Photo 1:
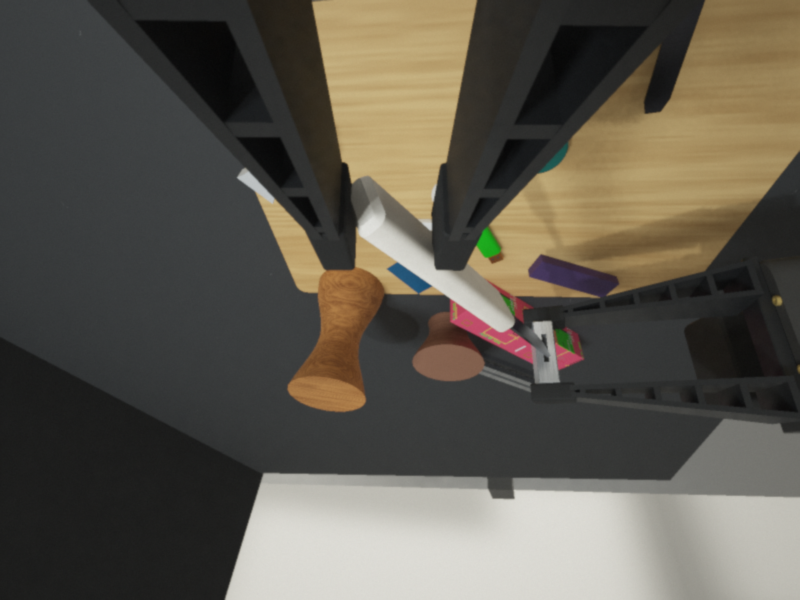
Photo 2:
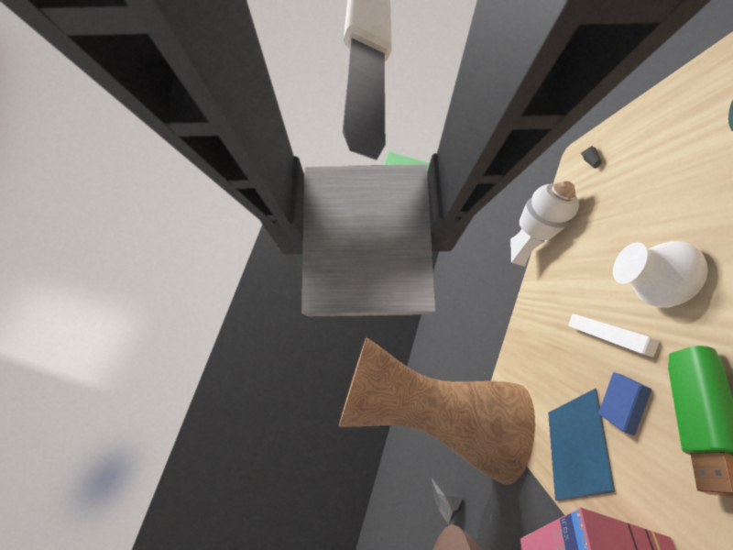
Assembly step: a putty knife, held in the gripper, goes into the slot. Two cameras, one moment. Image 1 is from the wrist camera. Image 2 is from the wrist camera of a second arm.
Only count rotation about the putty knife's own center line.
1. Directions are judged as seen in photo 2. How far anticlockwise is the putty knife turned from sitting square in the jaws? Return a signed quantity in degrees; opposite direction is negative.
-19.9

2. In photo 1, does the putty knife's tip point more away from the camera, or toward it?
away

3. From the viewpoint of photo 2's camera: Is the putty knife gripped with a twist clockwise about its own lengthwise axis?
yes

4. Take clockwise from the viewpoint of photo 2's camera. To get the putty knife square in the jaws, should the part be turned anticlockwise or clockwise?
anticlockwise
